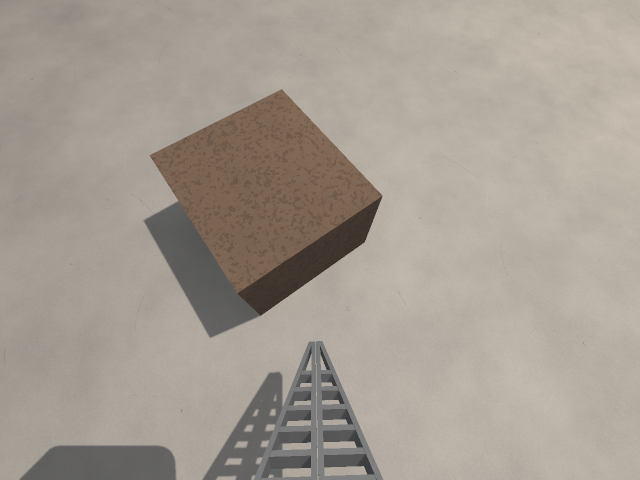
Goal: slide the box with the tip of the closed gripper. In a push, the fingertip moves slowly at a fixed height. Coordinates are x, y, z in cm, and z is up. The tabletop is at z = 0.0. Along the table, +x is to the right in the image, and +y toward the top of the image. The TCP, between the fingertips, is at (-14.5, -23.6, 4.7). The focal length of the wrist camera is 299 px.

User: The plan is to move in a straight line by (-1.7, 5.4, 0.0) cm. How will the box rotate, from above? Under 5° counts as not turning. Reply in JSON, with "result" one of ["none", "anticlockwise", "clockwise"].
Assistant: {"result": "none"}

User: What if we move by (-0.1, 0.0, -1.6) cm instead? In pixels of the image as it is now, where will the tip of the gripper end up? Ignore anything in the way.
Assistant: (313, 347)

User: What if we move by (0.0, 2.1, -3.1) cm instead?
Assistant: (315, 306)
